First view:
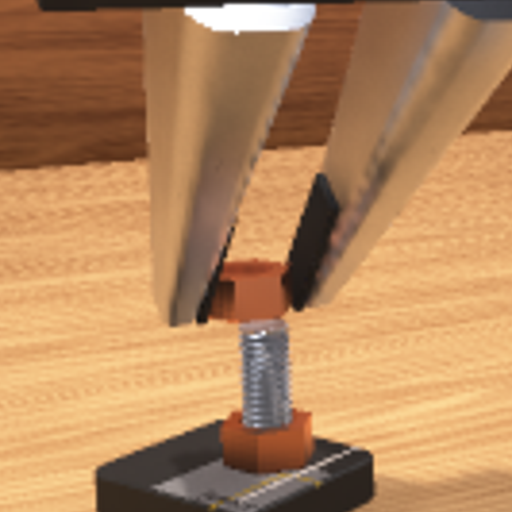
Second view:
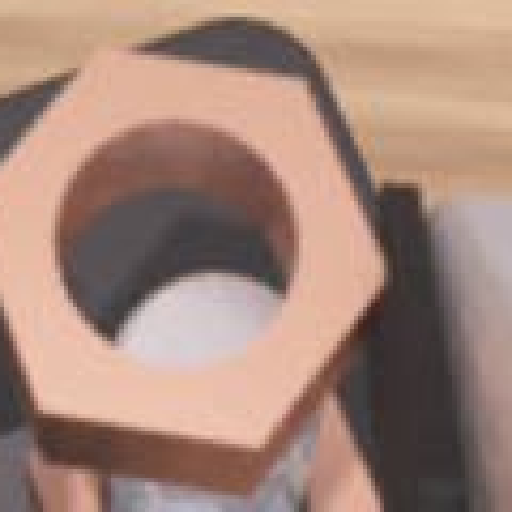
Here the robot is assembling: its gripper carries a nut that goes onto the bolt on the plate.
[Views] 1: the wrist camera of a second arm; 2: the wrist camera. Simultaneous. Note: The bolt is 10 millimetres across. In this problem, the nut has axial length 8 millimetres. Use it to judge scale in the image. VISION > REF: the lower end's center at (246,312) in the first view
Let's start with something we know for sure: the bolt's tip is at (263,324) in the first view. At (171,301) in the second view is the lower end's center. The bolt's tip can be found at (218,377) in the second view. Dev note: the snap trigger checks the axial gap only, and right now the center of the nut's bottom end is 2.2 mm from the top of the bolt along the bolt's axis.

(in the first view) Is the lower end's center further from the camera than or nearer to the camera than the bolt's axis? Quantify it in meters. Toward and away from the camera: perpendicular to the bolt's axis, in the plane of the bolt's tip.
0.0015 m further
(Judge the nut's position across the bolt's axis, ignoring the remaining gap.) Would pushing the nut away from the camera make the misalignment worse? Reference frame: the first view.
Yes
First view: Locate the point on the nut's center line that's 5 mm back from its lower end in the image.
(245,286)
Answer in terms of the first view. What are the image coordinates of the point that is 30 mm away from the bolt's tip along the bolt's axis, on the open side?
(257,170)
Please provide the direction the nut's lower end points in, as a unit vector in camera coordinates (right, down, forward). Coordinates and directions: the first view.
[-0.01, 0.97, 0.26]
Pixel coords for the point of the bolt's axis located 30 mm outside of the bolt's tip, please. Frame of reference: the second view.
(245,142)
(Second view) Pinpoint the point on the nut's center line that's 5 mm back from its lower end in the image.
(174,265)
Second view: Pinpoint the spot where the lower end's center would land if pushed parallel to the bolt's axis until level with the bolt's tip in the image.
(170,316)
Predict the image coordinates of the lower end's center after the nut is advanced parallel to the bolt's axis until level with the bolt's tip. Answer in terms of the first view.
(247,322)
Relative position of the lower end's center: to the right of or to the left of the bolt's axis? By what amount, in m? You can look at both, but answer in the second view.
0.0024 m left
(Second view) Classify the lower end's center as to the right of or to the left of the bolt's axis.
left
